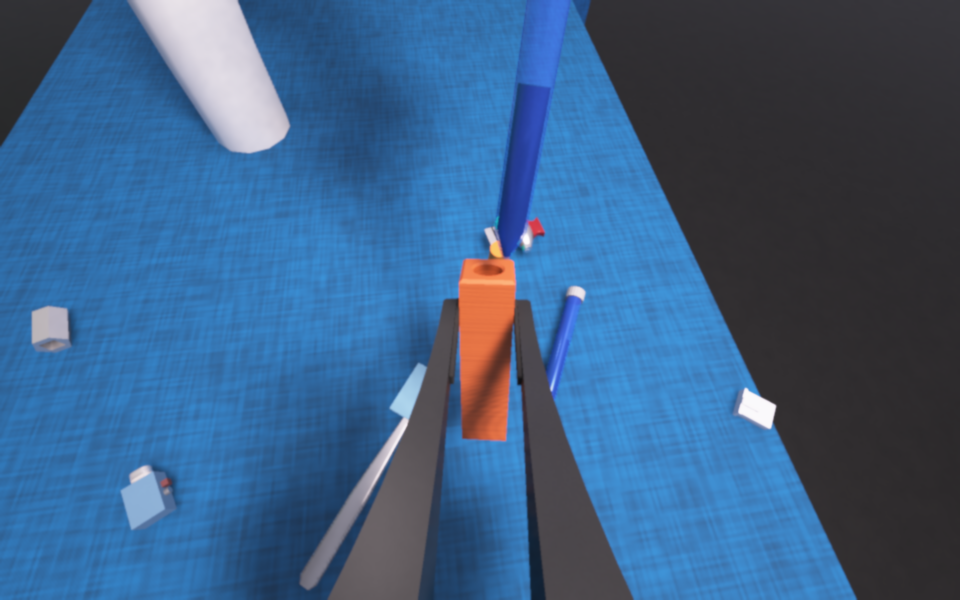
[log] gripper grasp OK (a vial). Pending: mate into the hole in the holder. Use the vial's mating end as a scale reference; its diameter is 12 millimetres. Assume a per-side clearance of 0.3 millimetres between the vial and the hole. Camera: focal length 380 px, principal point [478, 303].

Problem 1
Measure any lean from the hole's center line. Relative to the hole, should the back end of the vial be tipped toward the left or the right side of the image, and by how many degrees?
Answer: Toward the left side, 6 degrees
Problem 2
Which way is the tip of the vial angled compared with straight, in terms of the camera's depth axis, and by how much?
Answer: Away from the camera, 2°
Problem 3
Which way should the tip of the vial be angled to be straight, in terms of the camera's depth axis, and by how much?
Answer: Toward the camera, 2°
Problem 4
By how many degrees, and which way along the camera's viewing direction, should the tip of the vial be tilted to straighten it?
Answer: 2° toward the camera
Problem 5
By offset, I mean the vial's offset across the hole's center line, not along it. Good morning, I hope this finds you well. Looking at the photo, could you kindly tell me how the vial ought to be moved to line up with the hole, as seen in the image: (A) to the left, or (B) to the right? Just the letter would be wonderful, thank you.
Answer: A
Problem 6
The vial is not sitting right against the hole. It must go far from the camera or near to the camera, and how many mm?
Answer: Far from the camera, by 9.5 mm.
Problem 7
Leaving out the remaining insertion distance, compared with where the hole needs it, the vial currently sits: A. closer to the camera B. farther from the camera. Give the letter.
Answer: A
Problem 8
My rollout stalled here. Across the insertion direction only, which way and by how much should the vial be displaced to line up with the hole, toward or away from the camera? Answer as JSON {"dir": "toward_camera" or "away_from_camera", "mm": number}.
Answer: {"dir": "away_from_camera", "mm": 9.5}
